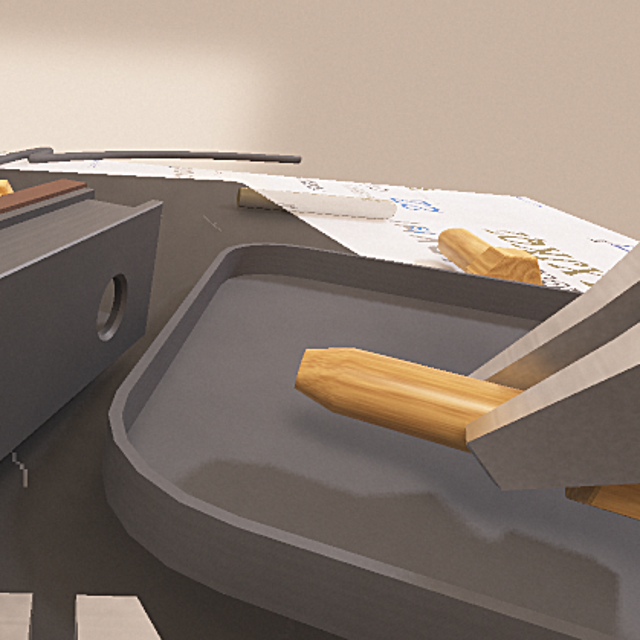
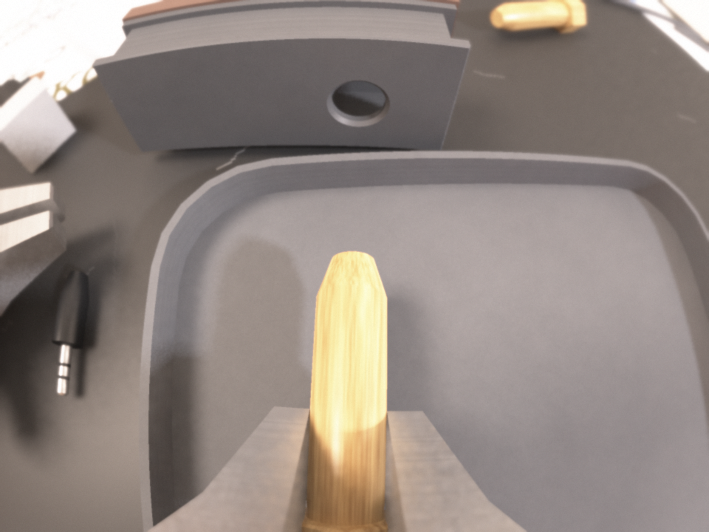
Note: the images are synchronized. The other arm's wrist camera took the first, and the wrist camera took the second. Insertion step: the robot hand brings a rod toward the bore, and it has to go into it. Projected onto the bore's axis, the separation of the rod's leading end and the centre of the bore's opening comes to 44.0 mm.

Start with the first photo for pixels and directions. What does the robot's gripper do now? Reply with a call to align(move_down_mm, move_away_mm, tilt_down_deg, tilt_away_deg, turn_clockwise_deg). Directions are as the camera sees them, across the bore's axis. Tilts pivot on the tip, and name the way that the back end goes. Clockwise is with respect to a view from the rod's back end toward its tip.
align(-2.3, -0.9, 0, 0, 0)
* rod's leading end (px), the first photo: (300, 368)
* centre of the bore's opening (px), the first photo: (113, 307)
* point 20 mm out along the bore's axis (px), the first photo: (193, 328)
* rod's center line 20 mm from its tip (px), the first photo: (406, 397)
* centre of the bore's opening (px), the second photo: (358, 104)
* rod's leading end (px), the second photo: (352, 261)
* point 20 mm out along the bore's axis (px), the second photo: (356, 161)
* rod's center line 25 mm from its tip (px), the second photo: (349, 385)
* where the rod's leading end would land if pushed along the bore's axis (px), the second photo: (357, 111)
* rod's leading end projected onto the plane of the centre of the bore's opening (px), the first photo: (111, 317)
